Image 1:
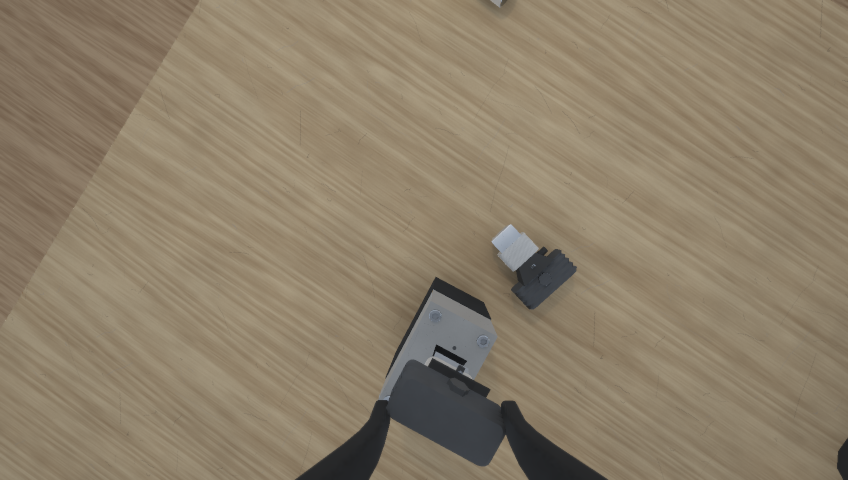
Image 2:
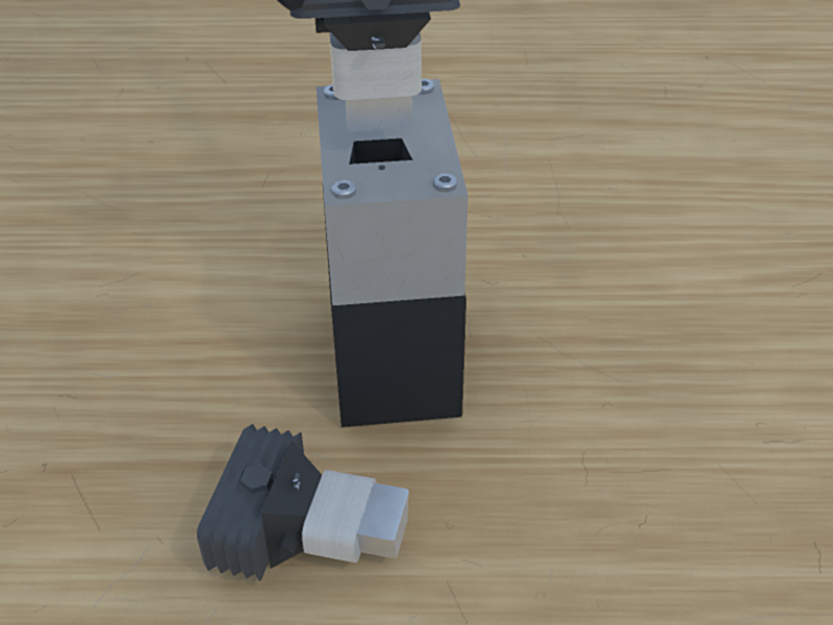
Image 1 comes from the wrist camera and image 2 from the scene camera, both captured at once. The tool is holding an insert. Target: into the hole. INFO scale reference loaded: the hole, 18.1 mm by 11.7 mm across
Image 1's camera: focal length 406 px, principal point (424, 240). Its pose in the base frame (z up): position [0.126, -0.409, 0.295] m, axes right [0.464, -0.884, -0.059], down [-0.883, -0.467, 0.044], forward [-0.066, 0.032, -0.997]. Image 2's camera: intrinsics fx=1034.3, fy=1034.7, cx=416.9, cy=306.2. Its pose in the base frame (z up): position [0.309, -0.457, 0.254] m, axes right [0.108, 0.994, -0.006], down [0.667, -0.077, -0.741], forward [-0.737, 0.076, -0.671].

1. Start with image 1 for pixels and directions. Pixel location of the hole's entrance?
(446, 362)
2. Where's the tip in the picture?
(446, 369)
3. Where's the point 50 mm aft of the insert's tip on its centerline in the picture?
(445, 419)
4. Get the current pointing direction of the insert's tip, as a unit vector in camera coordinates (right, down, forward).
[0.06, -0.04, 1.00]
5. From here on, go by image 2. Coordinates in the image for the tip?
(378, 119)
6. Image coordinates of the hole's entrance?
(379, 150)
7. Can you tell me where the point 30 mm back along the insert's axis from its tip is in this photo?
(374, 18)
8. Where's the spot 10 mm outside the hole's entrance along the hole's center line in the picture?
(378, 120)
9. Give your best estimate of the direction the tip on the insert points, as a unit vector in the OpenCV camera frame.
[0.01, 0.74, 0.67]
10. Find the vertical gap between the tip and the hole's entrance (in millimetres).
10.4 mm
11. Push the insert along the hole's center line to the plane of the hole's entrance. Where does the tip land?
(379, 150)
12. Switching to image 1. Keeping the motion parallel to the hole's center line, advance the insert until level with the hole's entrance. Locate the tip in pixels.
(446, 362)
